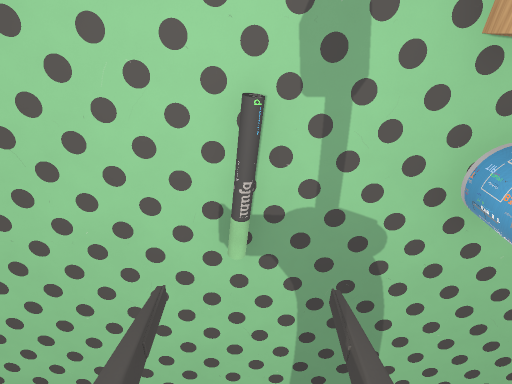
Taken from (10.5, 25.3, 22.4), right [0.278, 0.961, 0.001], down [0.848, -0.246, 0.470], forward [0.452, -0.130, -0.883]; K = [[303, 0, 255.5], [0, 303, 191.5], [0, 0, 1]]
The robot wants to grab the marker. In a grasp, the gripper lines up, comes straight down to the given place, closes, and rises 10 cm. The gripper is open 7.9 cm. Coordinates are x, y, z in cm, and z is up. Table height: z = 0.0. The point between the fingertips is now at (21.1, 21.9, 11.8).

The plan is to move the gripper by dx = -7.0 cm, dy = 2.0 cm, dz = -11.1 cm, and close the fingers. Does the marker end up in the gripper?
Yes.

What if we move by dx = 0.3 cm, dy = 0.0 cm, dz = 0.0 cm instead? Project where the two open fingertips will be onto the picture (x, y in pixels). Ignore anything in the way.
(169, 296) and (331, 300)

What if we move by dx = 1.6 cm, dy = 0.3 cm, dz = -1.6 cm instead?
(191, 288) and (335, 291)
